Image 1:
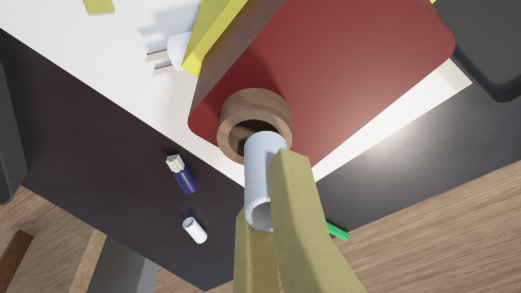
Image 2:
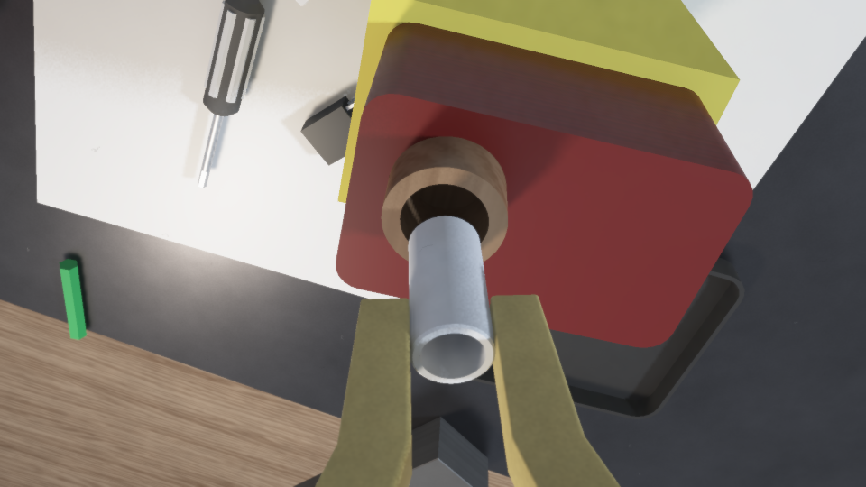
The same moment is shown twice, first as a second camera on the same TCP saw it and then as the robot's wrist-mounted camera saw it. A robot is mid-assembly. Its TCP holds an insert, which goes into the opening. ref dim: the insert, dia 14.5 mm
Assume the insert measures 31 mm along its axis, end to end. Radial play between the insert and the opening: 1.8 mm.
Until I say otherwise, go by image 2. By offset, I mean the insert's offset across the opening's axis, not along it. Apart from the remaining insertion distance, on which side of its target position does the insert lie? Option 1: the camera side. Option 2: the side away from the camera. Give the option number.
2

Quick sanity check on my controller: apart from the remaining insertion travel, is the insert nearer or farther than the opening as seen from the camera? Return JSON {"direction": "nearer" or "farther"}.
{"direction": "farther"}

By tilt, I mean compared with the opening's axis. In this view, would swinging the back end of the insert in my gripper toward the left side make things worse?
No

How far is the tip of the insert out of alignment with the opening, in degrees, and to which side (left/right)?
6 degrees, left

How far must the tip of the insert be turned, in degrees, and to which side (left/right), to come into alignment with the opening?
6 degrees, right
